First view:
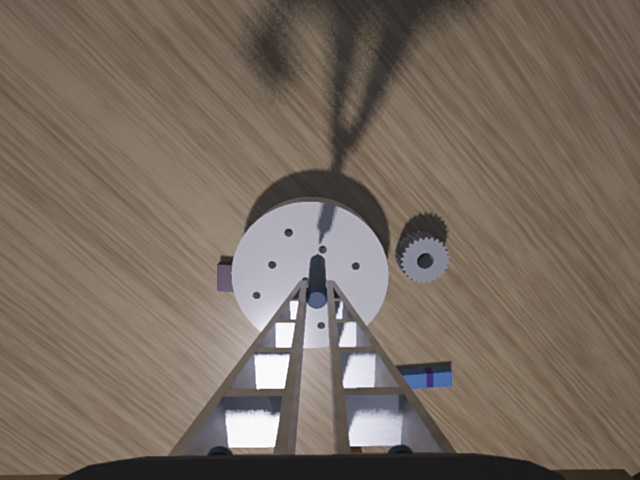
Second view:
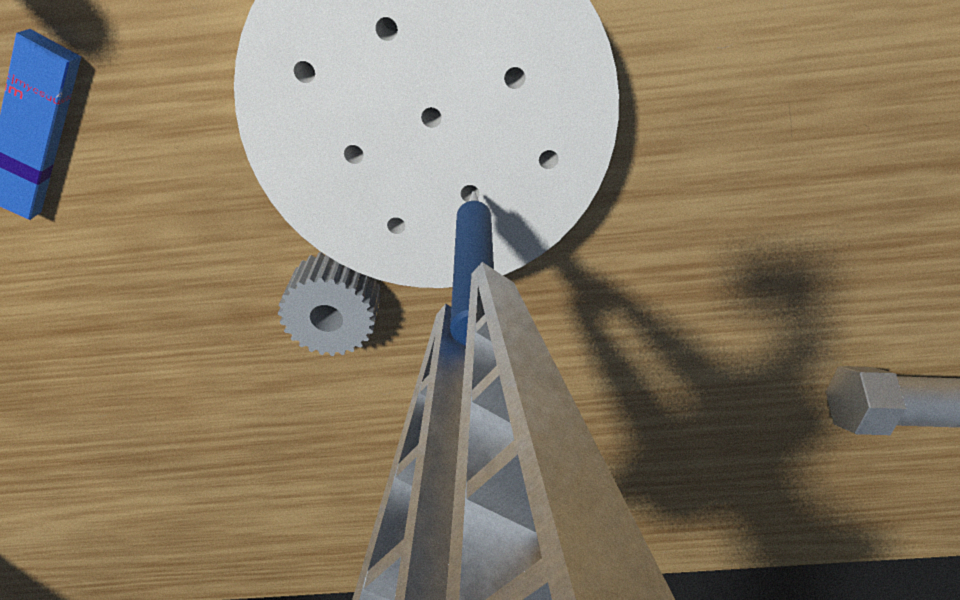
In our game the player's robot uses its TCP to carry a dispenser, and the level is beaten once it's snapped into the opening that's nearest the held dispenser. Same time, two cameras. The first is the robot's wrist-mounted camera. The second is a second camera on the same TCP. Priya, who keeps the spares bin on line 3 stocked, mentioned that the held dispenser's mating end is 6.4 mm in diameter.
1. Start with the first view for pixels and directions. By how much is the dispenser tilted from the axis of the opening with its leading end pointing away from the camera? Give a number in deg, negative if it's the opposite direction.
0

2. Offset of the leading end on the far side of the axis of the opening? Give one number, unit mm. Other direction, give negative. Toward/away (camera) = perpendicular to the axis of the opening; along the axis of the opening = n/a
1.2

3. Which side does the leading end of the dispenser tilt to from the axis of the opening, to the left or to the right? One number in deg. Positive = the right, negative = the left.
0

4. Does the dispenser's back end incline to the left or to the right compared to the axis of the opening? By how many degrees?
0°

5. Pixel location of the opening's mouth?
[322, 249]

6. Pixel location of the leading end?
[317, 254]

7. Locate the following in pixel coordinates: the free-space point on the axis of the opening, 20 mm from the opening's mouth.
[322, 257]

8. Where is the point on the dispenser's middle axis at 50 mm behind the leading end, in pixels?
[317, 278]

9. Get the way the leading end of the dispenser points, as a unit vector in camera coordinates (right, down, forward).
[0.00, -0.26, 0.97]

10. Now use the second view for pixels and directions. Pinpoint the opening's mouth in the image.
[470, 193]

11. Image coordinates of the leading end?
[473, 192]

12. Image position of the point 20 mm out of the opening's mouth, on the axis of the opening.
[469, 218]

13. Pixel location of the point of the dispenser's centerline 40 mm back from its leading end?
[473, 249]

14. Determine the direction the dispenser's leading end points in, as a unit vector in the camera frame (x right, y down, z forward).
[0.00, -0.56, 0.83]

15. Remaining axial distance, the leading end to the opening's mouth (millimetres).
7.9 mm

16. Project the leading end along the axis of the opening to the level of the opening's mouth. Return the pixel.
[473, 183]

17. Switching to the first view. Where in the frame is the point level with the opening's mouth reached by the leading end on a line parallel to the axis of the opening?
[317, 251]

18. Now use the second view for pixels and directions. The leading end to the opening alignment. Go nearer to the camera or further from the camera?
Further
